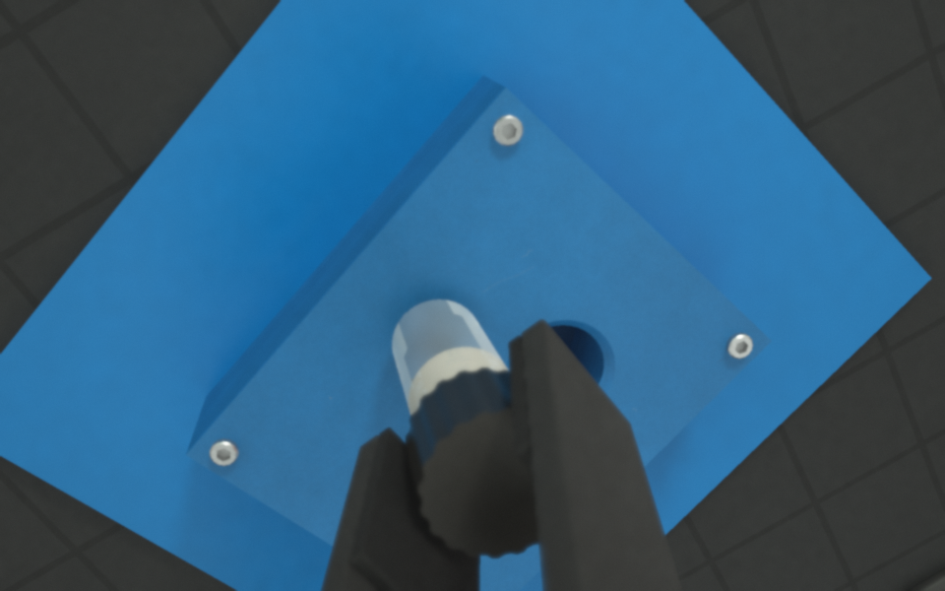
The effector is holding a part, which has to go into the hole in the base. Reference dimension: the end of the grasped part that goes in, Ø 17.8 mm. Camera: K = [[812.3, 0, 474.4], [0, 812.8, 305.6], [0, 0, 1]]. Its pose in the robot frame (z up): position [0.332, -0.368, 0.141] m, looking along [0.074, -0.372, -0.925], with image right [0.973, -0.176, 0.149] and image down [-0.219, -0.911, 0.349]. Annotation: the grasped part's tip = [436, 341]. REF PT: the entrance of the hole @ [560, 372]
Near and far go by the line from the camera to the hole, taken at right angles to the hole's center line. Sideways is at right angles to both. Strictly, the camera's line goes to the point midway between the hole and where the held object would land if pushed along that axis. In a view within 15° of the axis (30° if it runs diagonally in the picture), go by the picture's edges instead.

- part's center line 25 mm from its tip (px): [459, 391]
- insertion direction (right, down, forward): [-0.15, -0.35, 0.93]
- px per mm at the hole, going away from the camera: 4.1
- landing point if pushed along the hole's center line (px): [434, 332]

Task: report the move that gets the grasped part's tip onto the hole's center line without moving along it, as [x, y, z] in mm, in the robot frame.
[24.4, -15.5, 0.0]

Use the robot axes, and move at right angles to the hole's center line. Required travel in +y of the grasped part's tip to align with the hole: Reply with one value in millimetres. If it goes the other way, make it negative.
-15.5

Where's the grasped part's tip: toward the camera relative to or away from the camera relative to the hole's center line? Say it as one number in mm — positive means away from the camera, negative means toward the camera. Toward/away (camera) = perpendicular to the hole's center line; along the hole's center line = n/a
-20.2

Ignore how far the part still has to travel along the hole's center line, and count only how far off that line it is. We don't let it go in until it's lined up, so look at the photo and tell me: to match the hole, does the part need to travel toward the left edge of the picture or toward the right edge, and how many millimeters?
Toward the right edge, 20.7 mm

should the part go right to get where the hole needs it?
yes

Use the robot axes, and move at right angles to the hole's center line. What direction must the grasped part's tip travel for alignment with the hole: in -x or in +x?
+x

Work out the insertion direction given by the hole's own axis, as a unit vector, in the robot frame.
[0.00, 0.00, -1.00]

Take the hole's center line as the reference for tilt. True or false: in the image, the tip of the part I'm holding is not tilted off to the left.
False

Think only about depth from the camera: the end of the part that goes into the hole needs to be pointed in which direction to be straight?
Toward the camera
